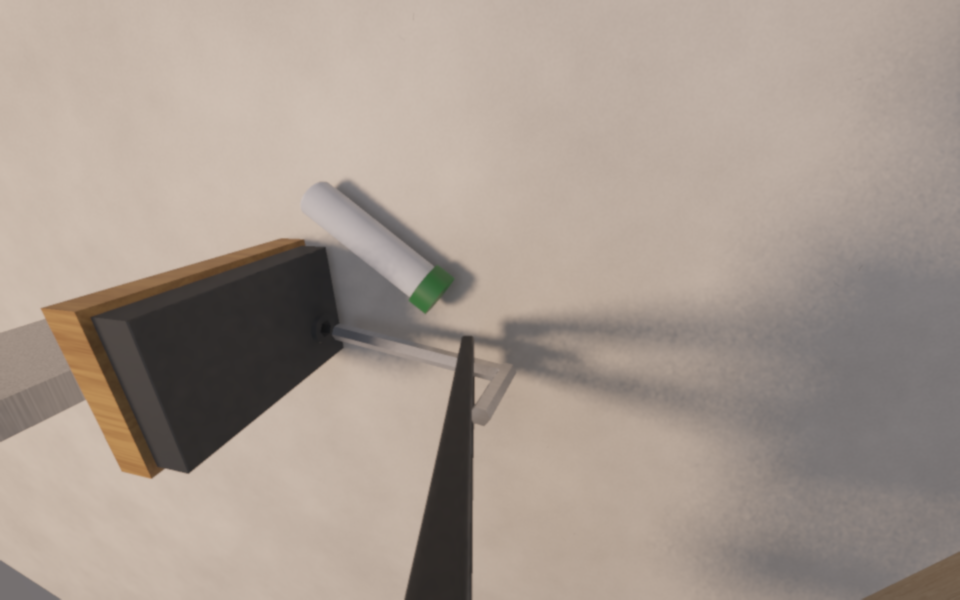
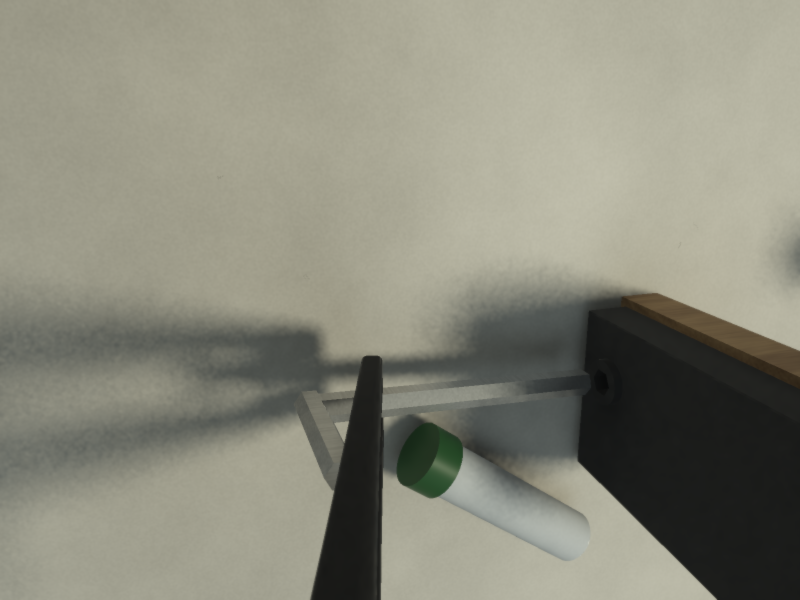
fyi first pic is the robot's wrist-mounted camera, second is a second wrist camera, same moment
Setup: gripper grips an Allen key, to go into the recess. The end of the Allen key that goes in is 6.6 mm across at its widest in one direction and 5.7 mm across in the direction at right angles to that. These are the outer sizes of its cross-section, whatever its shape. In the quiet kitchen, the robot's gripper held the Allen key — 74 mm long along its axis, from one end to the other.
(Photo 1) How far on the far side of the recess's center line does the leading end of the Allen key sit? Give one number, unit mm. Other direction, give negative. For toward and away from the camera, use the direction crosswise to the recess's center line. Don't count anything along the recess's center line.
+0.5

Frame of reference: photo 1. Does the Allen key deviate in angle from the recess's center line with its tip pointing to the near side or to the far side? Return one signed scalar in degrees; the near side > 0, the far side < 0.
-3

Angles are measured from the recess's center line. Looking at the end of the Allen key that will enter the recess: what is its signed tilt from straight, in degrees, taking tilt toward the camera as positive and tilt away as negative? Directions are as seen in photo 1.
-3°

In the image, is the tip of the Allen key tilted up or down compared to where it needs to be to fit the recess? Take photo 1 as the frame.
up

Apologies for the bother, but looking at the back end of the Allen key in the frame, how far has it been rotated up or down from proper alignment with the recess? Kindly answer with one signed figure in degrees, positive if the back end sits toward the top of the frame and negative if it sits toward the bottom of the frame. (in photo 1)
-7°
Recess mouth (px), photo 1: (325, 328)
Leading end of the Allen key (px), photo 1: (336, 331)
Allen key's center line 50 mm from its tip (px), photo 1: (450, 360)
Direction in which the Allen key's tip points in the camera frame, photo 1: [-0.94, -0.19, 0.29]
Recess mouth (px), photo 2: (601, 382)
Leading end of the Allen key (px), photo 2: (584, 381)
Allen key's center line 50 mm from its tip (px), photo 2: (402, 400)
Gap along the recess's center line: 4.8 mm
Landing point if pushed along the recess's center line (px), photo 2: (600, 379)
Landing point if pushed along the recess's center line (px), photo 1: (326, 330)

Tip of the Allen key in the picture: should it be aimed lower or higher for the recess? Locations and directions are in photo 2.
higher

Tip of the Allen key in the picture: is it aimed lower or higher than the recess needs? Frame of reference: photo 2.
lower

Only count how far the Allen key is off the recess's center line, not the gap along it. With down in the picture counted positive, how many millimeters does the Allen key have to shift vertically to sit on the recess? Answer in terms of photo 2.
0.8 mm

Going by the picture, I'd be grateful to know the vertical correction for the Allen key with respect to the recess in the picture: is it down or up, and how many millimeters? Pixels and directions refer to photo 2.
Down, 0.8 mm
